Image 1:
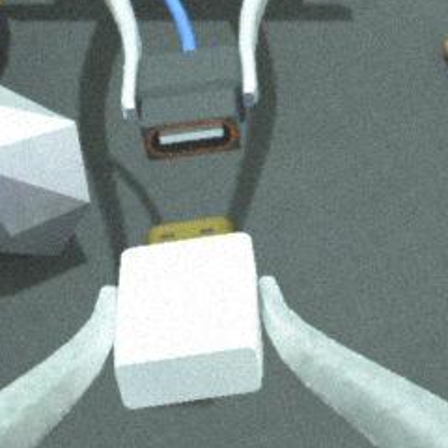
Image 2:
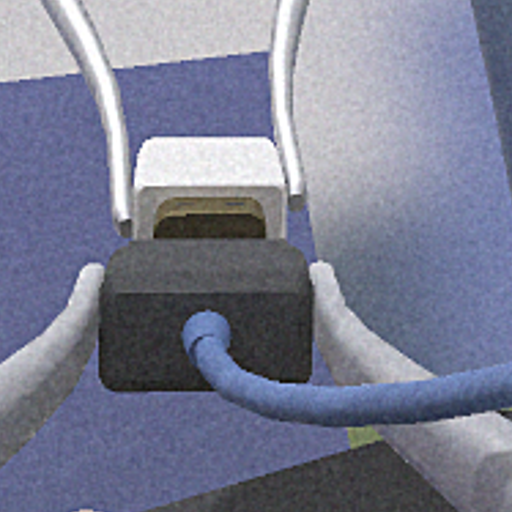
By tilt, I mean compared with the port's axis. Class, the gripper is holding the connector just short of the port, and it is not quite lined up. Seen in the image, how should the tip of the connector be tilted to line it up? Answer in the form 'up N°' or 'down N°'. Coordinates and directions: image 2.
up 6°

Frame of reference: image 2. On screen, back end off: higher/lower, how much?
Higher, 6°

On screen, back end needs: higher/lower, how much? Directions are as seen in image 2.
Lower, 6°
